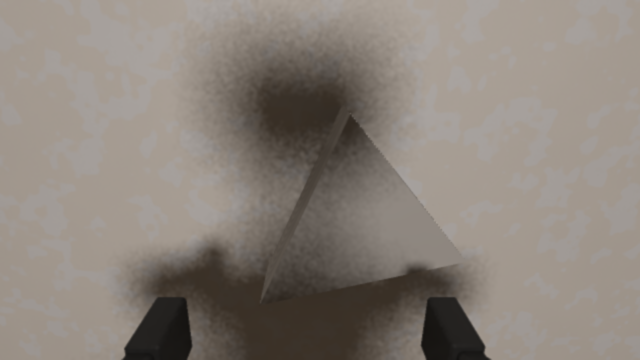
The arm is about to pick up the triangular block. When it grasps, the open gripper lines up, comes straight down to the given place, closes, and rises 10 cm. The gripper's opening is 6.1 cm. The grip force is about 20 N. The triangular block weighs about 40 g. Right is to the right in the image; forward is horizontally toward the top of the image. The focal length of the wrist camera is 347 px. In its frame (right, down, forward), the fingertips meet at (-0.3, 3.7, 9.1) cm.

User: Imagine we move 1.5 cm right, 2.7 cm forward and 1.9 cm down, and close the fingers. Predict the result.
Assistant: The fingers miss it, and close on air.
